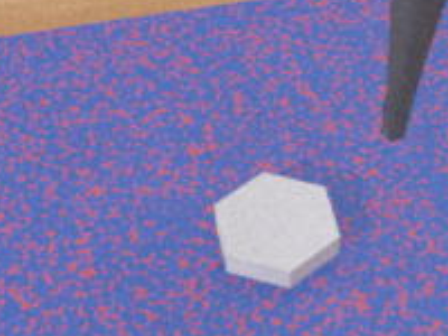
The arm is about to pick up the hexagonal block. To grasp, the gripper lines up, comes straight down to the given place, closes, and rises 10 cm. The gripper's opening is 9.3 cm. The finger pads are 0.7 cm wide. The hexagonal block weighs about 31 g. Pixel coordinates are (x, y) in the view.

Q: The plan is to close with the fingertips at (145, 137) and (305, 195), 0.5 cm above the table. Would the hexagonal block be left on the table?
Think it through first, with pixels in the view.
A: Way in: a finger hits the hexagonal block at (303, 190).
Answer: Yes
